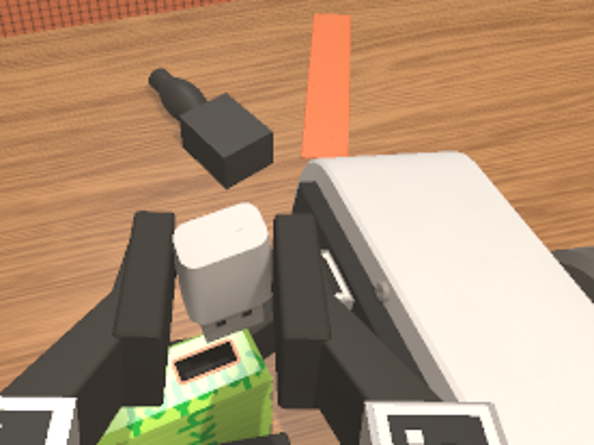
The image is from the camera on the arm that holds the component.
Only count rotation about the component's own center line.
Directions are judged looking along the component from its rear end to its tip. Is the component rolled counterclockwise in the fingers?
Yes
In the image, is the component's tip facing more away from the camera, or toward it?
Away
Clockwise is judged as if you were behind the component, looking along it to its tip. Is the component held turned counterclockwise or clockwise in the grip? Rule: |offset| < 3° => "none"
Counterclockwise
